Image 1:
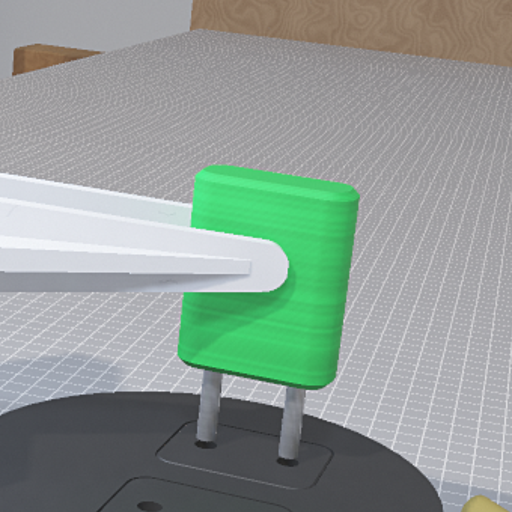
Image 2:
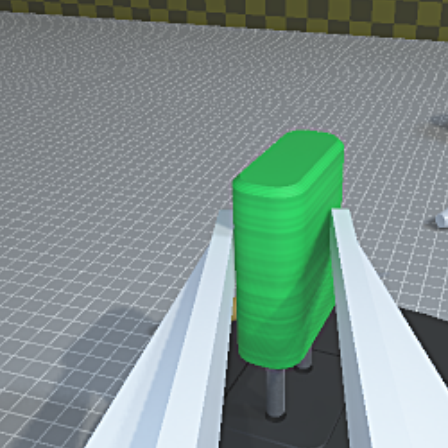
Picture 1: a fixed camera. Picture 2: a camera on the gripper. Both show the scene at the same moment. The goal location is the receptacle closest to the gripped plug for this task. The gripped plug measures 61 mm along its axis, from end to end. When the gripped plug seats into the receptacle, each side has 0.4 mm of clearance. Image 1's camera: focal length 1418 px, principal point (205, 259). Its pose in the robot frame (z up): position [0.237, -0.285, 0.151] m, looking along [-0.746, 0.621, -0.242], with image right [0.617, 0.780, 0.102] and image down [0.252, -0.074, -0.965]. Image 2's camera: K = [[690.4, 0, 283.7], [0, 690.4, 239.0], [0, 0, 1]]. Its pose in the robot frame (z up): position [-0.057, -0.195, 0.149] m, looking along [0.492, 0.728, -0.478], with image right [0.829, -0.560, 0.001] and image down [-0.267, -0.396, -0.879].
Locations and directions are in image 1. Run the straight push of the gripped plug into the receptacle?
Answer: Yes. It's lined up and straight, so guide it straight in.
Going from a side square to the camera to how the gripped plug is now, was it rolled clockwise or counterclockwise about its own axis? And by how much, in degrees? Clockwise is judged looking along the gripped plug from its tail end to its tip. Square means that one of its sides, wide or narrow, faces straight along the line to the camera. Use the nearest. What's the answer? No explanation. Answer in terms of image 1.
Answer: clockwise, 13 degrees
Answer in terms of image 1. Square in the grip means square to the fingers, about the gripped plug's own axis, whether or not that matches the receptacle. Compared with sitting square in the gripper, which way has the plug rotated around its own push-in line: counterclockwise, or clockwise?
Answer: It has rotated clockwise, by 21 degrees.
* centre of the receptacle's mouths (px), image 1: (246, 453)
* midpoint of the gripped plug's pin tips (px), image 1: (246, 448)
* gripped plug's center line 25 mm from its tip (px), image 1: (259, 341)
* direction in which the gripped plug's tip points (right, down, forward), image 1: [-0.10, 0.96, 0.24]
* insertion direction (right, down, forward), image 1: [-0.10, 0.96, 0.24]
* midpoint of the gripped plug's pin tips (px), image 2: (289, 387)
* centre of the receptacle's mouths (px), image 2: (290, 390)
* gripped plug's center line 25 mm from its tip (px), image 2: (290, 303)
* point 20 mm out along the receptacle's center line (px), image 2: (290, 324)
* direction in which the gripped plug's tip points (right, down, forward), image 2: [0.00, 0.88, 0.48]
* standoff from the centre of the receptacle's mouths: 1.1 mm
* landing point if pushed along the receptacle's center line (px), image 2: (289, 390)
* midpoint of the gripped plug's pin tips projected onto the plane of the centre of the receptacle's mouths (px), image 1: (246, 453)
